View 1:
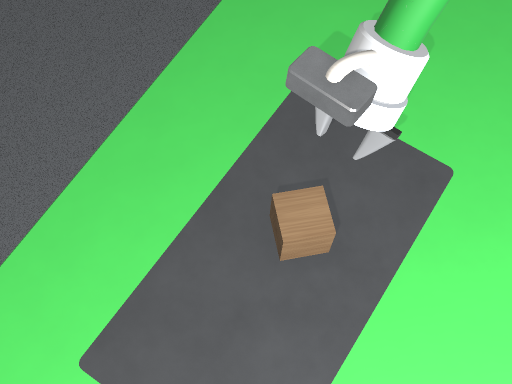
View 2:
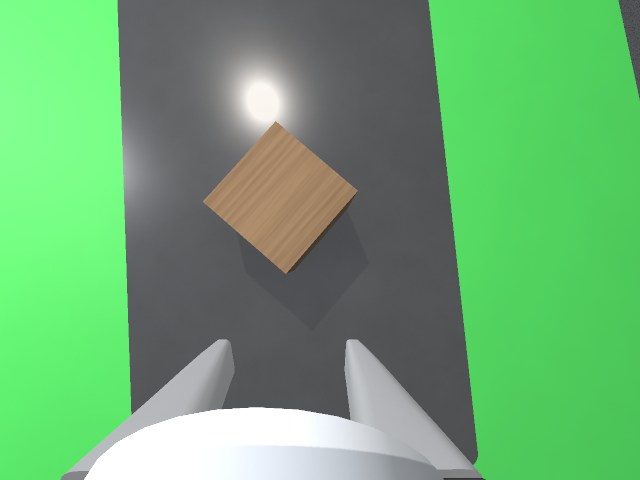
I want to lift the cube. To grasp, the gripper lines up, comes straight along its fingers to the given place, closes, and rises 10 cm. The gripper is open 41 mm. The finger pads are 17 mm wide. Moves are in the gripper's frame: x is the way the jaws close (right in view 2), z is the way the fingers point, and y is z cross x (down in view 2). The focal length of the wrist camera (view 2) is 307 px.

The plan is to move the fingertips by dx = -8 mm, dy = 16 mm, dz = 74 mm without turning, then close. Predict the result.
A finger catches its edge, and pushes it aside.

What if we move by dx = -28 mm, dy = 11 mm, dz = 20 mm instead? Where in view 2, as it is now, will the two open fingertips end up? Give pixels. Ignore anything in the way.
(182, 339) and (276, 339)

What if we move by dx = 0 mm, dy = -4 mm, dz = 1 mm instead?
(231, 345) and (345, 345)

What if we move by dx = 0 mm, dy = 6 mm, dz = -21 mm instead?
(218, 419) and (350, 419)

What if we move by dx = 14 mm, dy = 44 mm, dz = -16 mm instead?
(272, 474) and (380, 473)

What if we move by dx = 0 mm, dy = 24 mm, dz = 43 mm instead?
(258, 326) and (336, 326)

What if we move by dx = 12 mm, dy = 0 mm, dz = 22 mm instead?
(273, 315) and (369, 315)

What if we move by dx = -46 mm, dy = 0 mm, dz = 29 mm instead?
(144, 306) and (237, 306)

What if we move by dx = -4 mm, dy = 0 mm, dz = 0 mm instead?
(221, 355) and (333, 355)
